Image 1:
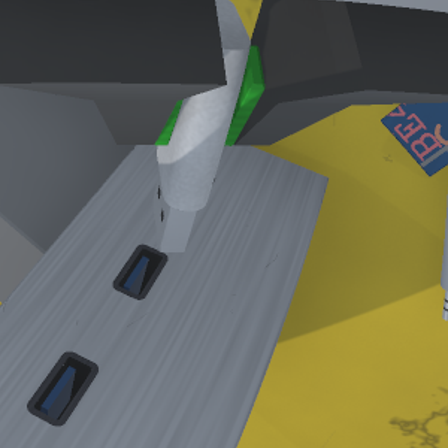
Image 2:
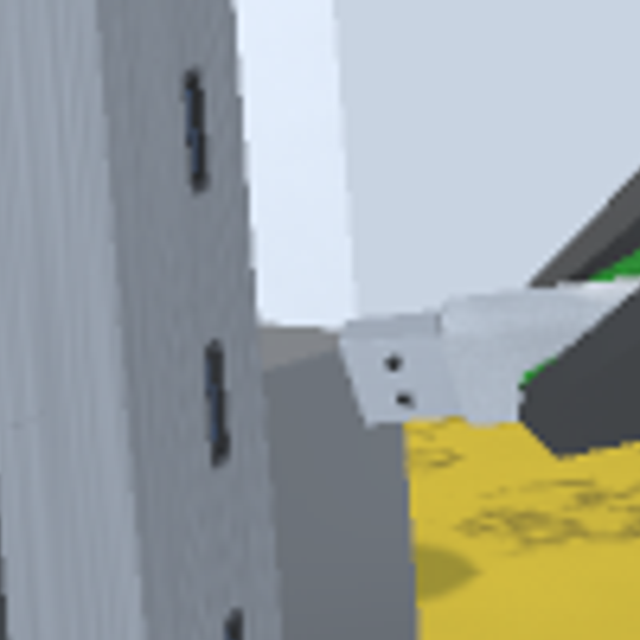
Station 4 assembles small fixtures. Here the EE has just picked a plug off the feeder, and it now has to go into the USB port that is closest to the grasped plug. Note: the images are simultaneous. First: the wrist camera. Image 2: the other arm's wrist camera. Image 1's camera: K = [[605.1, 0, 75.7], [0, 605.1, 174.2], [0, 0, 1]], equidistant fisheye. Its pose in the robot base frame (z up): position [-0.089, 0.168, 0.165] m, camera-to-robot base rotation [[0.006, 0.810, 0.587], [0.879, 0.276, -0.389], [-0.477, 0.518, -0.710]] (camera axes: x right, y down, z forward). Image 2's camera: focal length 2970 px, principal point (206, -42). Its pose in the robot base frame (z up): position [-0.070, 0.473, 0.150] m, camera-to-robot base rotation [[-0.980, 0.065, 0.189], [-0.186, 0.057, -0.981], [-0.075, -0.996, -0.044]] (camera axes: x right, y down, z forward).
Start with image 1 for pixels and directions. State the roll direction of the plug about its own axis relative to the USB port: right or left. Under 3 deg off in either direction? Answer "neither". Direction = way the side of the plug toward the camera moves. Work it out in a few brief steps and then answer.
Across its tip, its midline runs from (155, 226) to (180, 227)
Matched to the USB port, that would run from (156, 221) to (179, 231)
So it's rolled about 29° right
So: right
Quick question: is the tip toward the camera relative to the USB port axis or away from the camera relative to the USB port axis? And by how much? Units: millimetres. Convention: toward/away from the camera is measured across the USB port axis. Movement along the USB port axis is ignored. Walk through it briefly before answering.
Image 1: tip at (168, 226), USB port at (141, 271)
Image 2: tip at (354, 372), USB port at (216, 403)
Let g be the gap along the axis, d the offset away from image 1's camera, and s the offset to the right in image 1
s ≈ 2.6 mm
In image 1 it looks 8.7 mm out along the axis: 0.68 g + 0.73 d - 0.01 s = 8.7
In image 2 it looks -3.2 mm across the axis (down is positive): 0.92 d + 0.4 s = -3.2
Solving: g = 17.8 mm, d = -4.6 mm
So: toward, 4.6 mm
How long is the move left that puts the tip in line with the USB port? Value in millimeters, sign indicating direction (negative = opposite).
2.6
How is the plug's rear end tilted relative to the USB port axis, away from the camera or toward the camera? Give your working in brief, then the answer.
Tip at (168, 226)
20 mm back along its center line: (189, 140)
If it were straight, that would be at (193, 134)
The difference has a component of 5.7 px toward the camera
At about 3.57 px/mm, that's 5.7 / 3.57 = 1.6 mm
Its rear end leans asin(1.6 / 20) = 5° that way, so its tip points away from the camera
So: toward
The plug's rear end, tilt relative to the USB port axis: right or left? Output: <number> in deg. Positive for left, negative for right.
1
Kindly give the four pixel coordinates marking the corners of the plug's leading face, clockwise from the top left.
(152, 201), (176, 202), (184, 253), (158, 252)
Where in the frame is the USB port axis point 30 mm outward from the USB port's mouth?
(171, 153)
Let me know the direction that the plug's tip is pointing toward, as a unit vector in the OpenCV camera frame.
[-0.06, 0.72, 0.69]
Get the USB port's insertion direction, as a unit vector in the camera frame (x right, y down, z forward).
[-0.10, 0.77, 0.63]
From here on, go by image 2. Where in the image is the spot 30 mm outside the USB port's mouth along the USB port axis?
(468, 400)
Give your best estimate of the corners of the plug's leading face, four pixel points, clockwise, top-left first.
(343, 319), (370, 400), (364, 426), (337, 344)
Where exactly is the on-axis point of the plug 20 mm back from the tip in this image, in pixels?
(526, 355)
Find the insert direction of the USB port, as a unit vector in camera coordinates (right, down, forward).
[-0.95, 0.06, 0.31]
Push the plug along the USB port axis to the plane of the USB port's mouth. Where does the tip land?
(204, 375)
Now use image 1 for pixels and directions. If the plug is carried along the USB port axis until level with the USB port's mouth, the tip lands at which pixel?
(149, 291)
